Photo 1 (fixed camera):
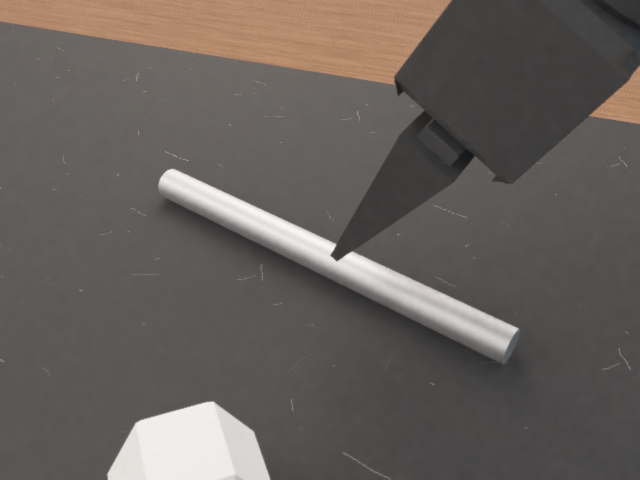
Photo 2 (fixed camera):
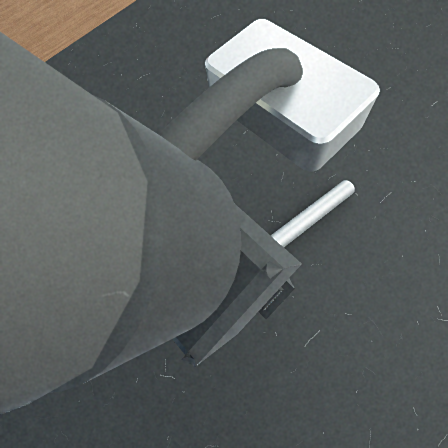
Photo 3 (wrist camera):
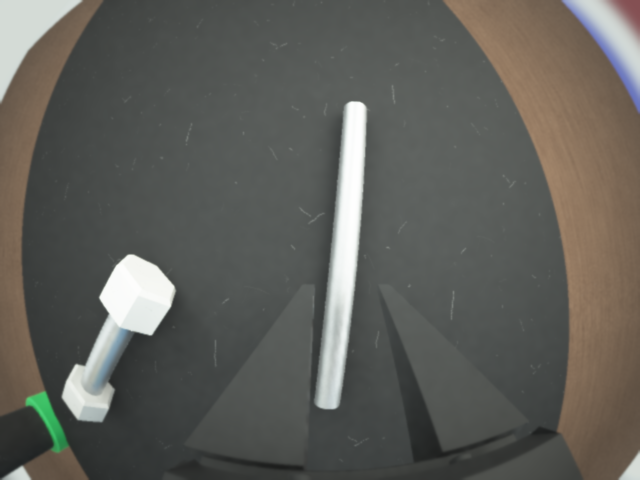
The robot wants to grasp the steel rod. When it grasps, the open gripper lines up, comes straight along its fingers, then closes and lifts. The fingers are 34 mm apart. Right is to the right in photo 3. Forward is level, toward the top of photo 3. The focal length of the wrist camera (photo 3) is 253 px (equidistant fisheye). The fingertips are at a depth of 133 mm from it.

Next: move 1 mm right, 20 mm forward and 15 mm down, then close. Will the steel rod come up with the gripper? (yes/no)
no
